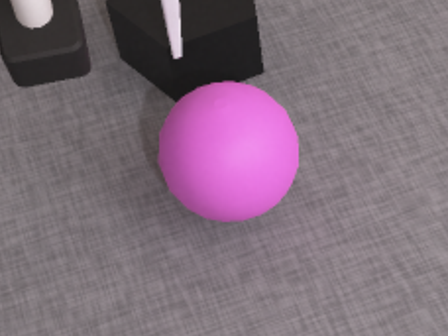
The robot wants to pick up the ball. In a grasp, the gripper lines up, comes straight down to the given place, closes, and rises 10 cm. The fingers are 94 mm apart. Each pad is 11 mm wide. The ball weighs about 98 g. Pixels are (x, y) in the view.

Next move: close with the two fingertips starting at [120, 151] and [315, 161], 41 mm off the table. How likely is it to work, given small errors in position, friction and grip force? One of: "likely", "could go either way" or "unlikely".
likely
